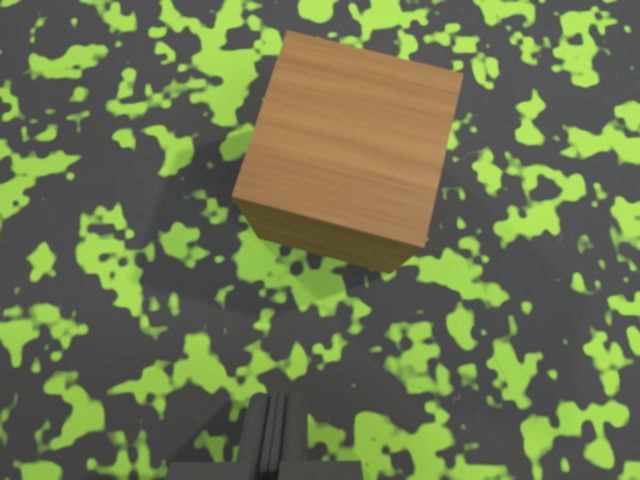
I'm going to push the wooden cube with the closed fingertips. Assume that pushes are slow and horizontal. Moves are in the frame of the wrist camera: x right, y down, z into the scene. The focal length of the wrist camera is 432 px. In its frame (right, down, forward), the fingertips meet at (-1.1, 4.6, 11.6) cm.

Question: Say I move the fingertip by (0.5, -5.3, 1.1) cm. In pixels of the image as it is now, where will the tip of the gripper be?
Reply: (300, 217)

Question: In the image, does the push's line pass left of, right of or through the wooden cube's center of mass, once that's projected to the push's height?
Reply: Left of it

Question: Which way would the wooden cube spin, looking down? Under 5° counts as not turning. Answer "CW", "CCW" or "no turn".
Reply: CW

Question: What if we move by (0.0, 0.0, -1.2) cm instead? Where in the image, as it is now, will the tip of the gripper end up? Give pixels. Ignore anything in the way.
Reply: (274, 433)
